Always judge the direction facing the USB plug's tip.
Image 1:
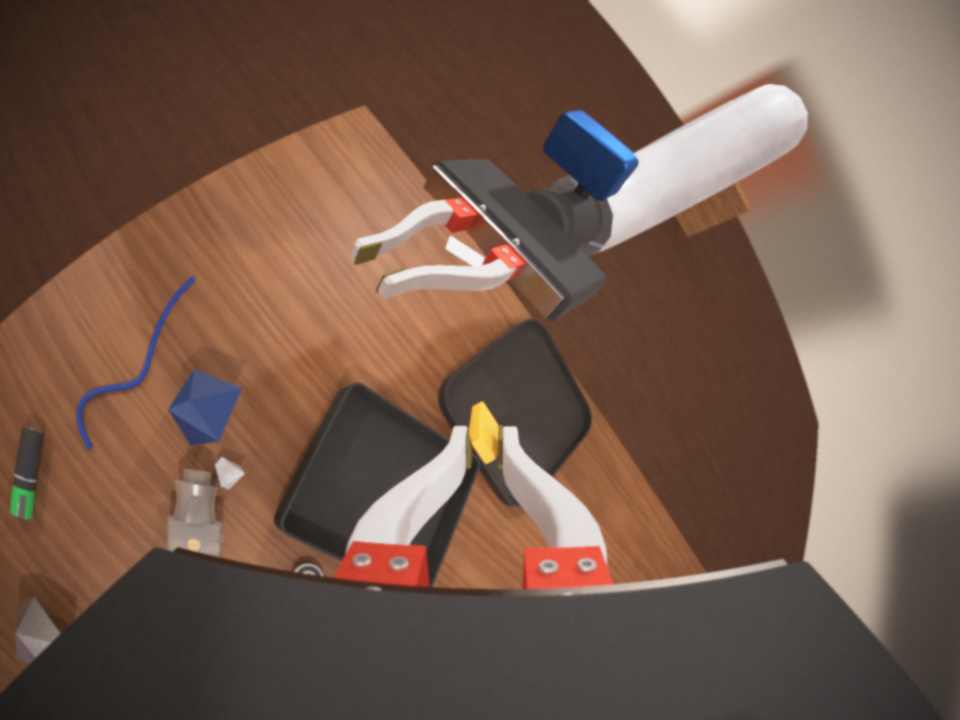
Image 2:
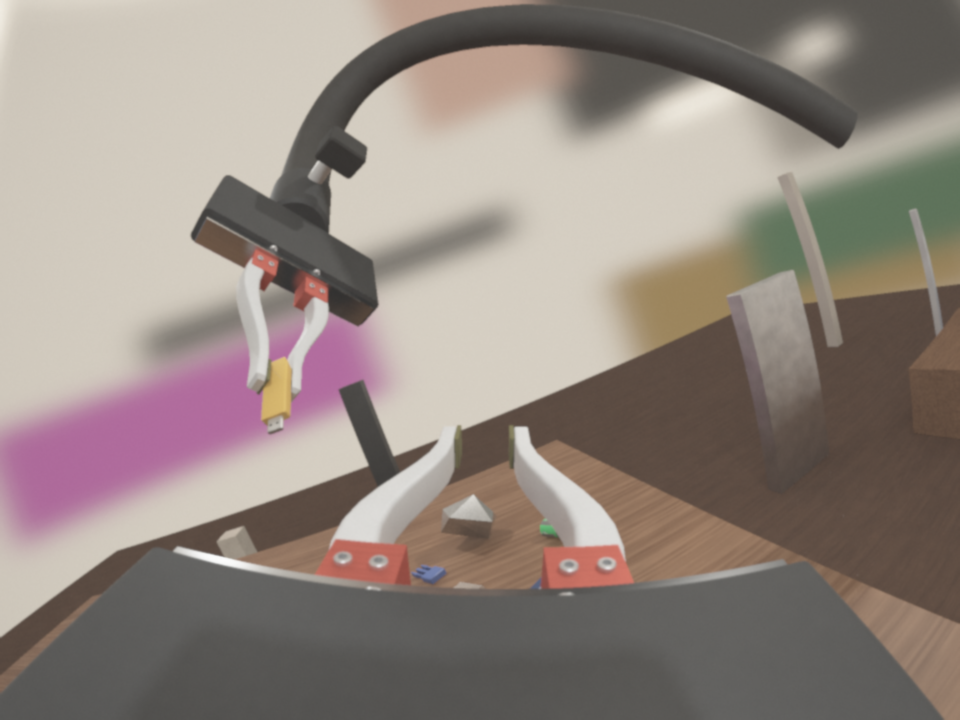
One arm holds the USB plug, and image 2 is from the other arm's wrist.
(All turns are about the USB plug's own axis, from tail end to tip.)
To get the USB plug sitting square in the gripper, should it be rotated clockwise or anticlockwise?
anticlockwise
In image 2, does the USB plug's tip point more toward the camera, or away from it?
toward
